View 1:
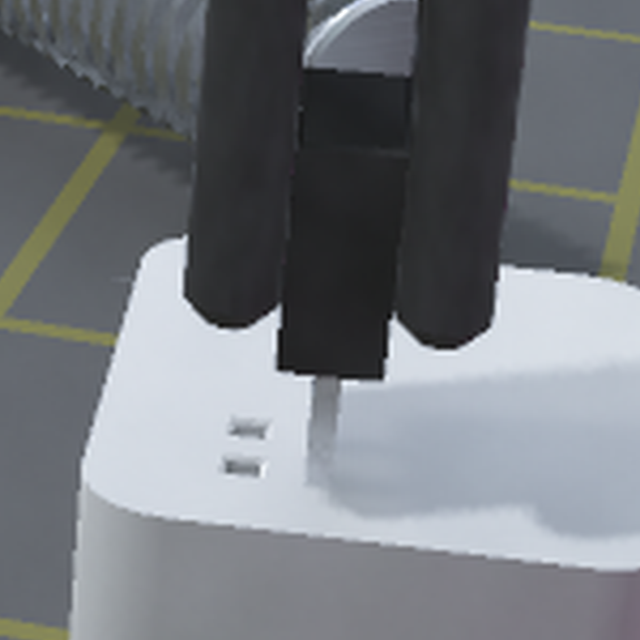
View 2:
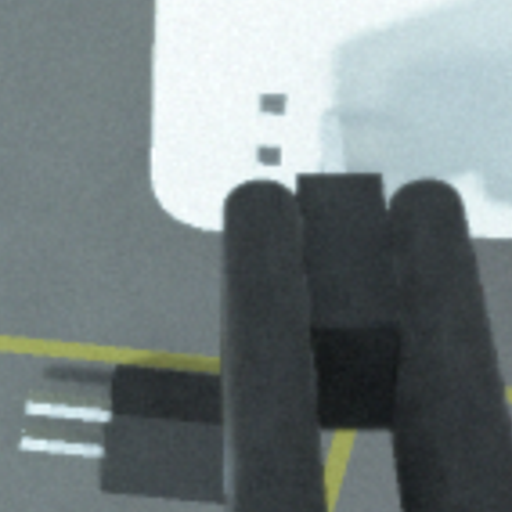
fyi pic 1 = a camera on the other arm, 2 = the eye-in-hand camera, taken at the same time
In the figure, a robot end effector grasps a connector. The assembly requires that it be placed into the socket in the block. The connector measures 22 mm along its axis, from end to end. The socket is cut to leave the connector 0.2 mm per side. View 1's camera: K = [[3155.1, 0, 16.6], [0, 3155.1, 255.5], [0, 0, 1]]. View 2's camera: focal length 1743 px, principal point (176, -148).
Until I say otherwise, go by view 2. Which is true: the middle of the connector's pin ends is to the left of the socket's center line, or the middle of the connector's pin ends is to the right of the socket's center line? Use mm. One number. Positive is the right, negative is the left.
4

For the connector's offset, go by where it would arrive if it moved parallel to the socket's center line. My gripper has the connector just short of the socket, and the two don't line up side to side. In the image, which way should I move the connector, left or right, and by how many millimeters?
Left, 4 mm

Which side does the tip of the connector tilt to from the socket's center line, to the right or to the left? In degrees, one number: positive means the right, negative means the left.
0

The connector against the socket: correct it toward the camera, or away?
toward the camera

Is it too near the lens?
No

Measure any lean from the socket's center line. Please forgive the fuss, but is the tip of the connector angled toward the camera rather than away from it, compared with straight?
Yes
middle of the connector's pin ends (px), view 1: (318, 457)
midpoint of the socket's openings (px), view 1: (246, 446)
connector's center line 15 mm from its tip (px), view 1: (343, 224)
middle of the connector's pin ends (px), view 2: (326, 147)
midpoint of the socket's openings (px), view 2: (272, 132)
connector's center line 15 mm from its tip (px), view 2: (342, 298)
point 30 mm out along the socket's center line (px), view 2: (295, 448)
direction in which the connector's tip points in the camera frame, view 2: [0.00, -0.56, 0.83]
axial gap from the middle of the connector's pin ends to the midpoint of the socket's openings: 0 mm
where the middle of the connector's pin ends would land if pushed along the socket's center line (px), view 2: (326, 144)
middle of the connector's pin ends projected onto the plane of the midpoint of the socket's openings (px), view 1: (318, 462)

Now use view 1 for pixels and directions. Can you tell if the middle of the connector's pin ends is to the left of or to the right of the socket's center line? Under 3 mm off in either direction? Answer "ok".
right
